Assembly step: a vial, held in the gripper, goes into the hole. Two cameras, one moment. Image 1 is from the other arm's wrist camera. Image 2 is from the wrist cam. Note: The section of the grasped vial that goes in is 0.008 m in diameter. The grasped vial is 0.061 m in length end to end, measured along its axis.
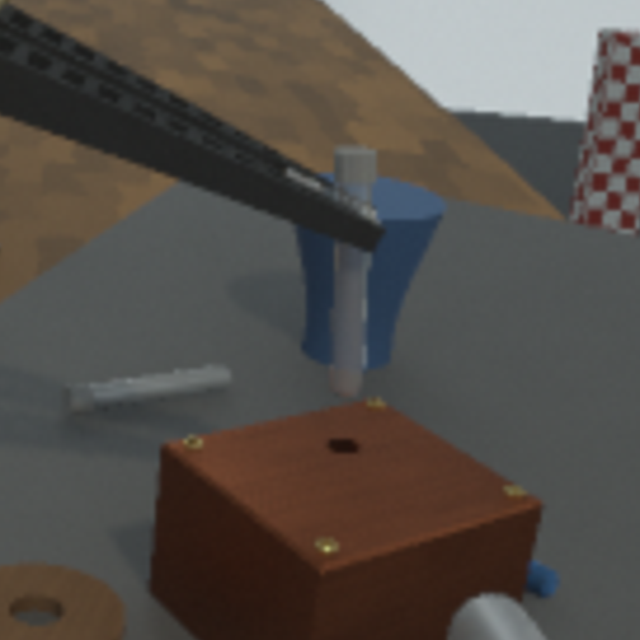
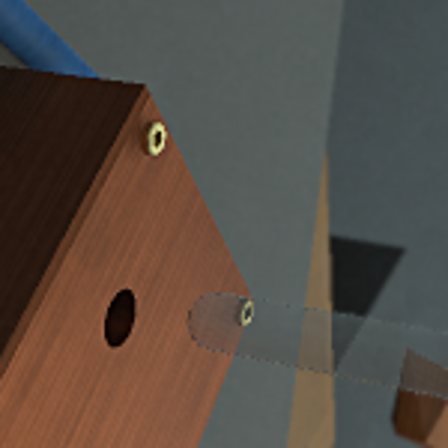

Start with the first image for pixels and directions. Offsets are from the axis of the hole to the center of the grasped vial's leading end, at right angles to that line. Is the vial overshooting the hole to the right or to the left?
left

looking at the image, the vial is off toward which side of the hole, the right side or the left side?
the left side

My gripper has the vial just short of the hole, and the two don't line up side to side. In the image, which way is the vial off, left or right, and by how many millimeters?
Left, 1.2 mm

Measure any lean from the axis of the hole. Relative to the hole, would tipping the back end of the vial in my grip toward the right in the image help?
Yes

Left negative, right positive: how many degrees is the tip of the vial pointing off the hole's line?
5°

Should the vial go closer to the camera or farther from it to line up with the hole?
Closer

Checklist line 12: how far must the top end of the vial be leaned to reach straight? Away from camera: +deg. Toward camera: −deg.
-3°
